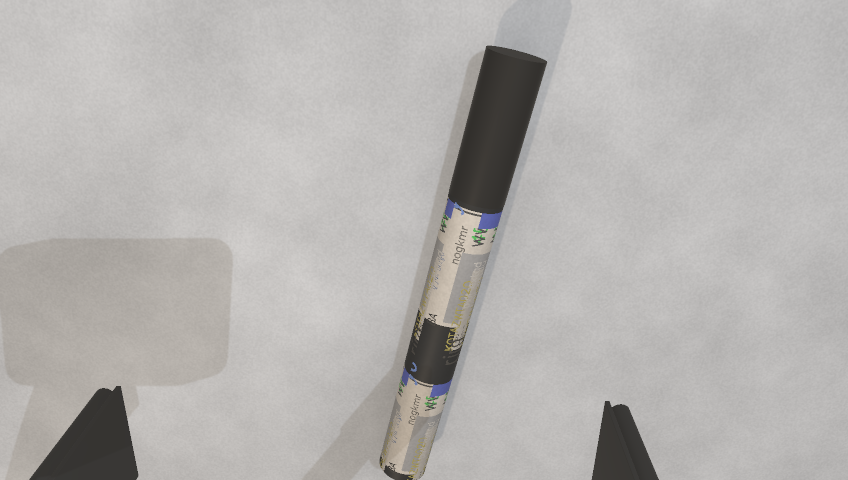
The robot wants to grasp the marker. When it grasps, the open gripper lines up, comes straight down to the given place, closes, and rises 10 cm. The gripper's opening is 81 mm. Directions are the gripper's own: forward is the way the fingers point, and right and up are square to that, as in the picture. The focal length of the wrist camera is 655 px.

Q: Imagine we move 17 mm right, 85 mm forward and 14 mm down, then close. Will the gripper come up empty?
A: No

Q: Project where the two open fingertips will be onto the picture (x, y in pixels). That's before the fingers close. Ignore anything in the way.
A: (315, 281) and (585, 289)

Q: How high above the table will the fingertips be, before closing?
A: 7 mm

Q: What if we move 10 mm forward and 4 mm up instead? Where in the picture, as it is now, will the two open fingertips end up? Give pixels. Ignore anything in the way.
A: (148, 377) and (588, 391)

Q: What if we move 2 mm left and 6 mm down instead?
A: (122, 458) and (579, 472)

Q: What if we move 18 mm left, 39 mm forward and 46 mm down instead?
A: (152, 469) and (468, 479)

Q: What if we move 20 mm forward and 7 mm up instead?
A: (167, 335) and (579, 347)

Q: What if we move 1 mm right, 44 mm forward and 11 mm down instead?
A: (220, 346) and (555, 357)

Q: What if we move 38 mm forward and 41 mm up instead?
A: (177, 142) and (582, 154)
